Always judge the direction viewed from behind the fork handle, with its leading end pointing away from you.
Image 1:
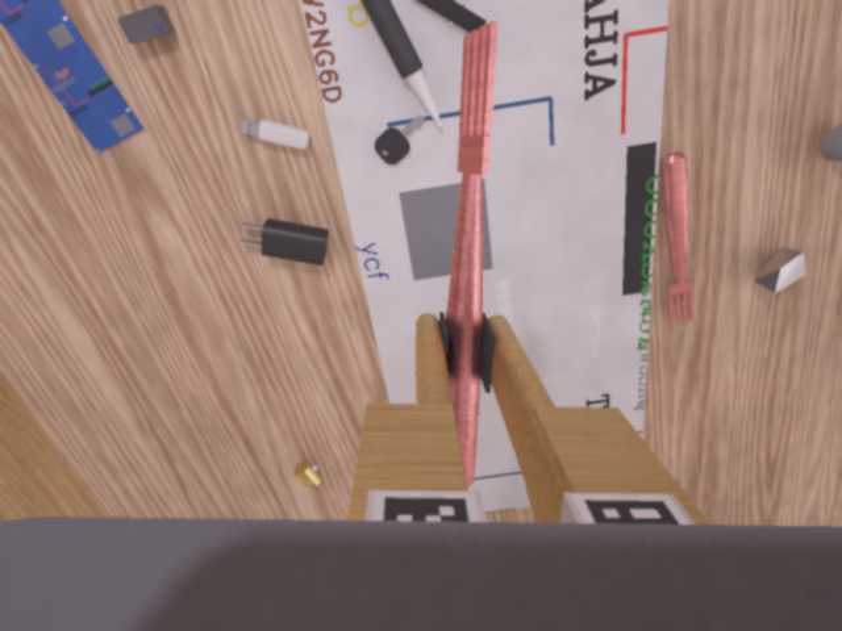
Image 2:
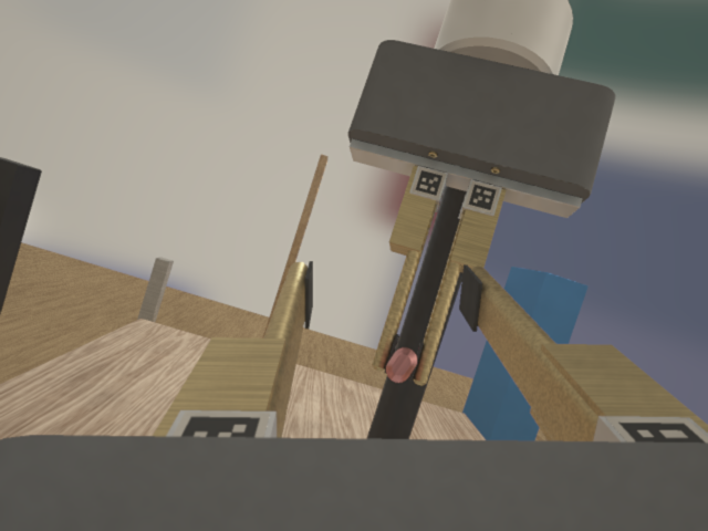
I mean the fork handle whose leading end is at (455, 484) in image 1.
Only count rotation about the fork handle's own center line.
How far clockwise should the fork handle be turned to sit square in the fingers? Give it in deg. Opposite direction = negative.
17
